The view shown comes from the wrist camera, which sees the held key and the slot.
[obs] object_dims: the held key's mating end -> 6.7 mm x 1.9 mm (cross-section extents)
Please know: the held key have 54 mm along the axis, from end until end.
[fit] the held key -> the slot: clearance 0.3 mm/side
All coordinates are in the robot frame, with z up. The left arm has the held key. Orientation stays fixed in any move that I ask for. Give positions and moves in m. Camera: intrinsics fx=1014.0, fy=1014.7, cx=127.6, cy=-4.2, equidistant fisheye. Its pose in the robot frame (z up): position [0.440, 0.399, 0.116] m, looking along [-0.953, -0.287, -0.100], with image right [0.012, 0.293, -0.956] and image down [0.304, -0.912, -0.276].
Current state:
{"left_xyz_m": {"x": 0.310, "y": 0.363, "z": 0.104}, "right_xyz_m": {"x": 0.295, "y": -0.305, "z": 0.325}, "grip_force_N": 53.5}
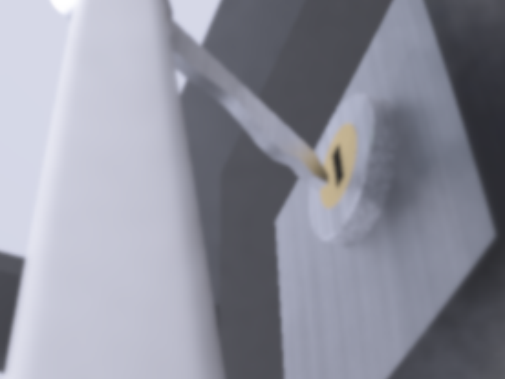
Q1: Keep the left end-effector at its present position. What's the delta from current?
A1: {"x": 0.000, "y": 0.000, "z": 0.000}
